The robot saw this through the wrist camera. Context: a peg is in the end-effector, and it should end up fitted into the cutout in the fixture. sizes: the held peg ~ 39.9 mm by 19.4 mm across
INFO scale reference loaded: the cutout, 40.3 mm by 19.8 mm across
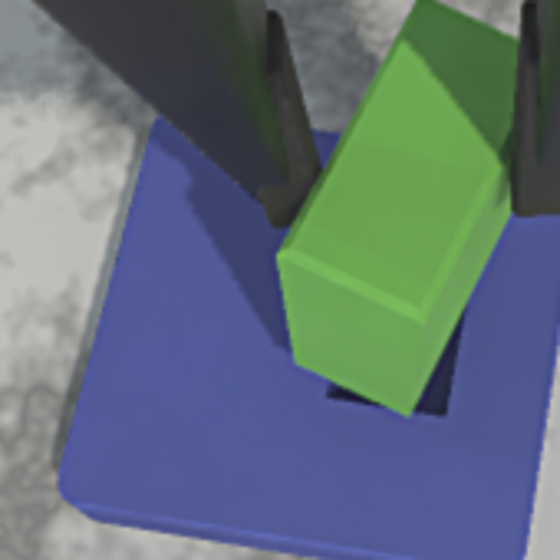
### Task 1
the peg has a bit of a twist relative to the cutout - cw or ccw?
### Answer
cw

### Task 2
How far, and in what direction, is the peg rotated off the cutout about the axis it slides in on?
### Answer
15 degrees clockwise

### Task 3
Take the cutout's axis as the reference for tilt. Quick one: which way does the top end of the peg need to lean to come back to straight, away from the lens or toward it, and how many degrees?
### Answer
Away from the lens, 3°

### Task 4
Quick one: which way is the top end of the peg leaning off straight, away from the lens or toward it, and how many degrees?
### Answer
Toward the lens, 3°

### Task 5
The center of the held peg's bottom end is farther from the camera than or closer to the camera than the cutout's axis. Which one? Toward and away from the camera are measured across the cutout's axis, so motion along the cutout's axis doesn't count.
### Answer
closer

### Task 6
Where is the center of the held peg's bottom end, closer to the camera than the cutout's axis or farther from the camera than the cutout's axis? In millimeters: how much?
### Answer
2.2 mm closer

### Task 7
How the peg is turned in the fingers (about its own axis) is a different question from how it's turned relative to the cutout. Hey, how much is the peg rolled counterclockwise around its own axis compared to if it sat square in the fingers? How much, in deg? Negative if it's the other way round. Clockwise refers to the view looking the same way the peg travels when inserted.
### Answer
-28

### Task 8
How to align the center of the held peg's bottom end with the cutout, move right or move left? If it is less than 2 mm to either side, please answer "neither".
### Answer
neither

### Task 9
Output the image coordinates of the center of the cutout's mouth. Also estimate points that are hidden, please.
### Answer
(407, 293)

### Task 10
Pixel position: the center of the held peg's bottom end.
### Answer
(407, 284)

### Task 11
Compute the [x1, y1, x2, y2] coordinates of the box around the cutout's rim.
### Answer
[325, 177, 486, 417]

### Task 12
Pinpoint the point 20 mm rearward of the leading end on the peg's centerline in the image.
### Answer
(413, 230)

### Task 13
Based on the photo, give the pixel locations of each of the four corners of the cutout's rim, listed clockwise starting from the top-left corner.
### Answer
(371, 177), (486, 194), (446, 417), (325, 398)

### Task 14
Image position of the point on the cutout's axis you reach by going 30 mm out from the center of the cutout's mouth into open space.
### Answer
(399, 203)

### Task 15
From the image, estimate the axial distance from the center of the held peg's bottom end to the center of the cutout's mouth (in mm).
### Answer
8.5

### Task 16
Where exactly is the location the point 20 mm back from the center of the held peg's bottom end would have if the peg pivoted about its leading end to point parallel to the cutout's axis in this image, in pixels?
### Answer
(402, 223)

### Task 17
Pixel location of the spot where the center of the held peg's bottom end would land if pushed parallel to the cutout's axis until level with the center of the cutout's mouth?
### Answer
(409, 306)
